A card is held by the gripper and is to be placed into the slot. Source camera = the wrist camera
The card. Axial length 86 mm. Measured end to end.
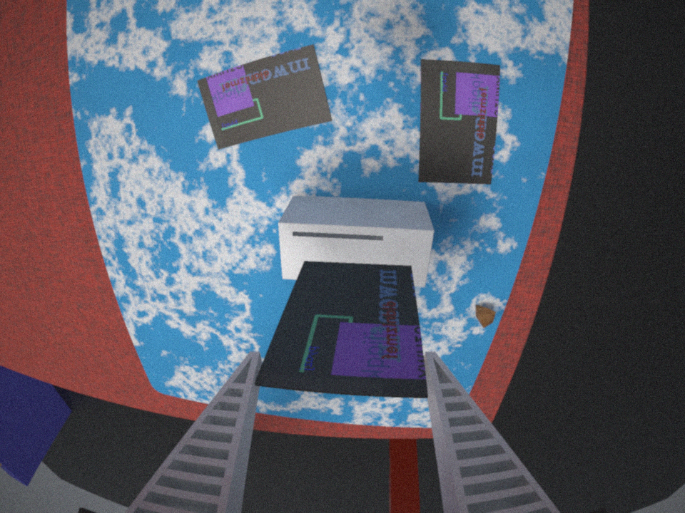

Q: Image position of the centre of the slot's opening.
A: (337, 235)

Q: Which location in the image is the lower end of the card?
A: (357, 263)

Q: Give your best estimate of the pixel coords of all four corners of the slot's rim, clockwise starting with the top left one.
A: (292, 231), (383, 236), (383, 240), (292, 236)

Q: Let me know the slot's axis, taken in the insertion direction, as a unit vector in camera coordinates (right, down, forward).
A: [0.08, -0.50, 0.86]

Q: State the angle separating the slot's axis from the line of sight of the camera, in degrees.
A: 28

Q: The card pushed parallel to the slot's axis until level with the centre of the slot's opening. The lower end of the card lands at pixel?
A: (360, 226)

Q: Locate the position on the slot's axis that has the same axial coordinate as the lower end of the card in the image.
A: (330, 274)

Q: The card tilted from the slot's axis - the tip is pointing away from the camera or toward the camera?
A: away

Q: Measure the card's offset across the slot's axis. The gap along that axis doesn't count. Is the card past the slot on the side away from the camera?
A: No

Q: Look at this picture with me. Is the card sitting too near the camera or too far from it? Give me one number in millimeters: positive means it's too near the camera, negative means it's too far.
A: +8 mm

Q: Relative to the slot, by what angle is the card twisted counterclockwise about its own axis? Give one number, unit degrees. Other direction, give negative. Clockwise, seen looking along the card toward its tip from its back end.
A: 1

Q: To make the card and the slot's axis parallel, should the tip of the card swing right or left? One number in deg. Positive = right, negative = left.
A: -2

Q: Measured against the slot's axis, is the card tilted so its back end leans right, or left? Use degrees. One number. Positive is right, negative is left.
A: -2
